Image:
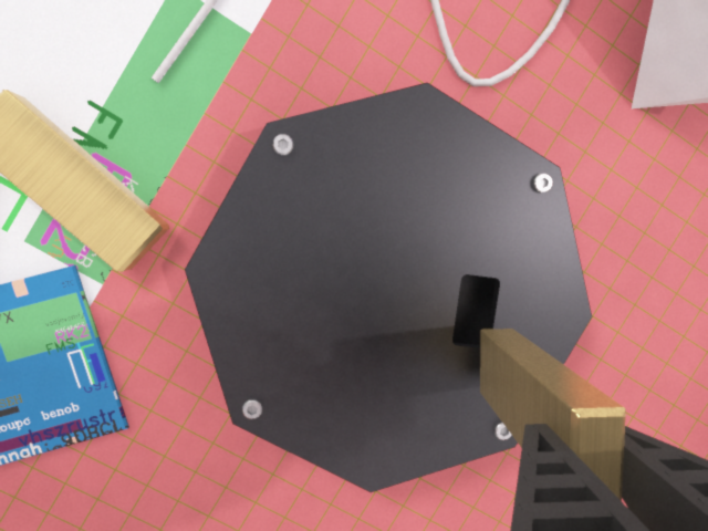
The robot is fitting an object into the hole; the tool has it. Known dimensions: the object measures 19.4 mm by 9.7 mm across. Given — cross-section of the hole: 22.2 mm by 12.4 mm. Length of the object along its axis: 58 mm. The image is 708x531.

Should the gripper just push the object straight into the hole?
Not yet. Swing the object's rear end 4.6 deg right, pivoting on its tip. Roll it 8.7 deg clockwise, as seen from its rear end. Shift the object 4 mm left and 13 mm up in the image. Then slide it straight in.
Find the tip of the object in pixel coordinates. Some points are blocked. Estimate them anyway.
[495, 360]
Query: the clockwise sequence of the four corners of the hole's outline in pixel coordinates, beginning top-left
[461, 273], [501, 278], [490, 349], [451, 345]
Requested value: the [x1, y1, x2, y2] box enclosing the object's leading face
[481, 329, 510, 390]
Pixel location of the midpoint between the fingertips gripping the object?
[569, 435]
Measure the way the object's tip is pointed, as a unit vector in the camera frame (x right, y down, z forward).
[-0.02, -0.12, 0.99]
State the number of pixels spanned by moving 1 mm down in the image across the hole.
3.2
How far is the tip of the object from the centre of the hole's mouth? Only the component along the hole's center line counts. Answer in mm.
6 mm
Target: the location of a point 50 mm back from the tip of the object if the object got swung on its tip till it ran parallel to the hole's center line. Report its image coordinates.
[597, 434]
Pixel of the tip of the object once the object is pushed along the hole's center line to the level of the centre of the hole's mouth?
[487, 354]
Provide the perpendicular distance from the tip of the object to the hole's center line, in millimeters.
14 mm
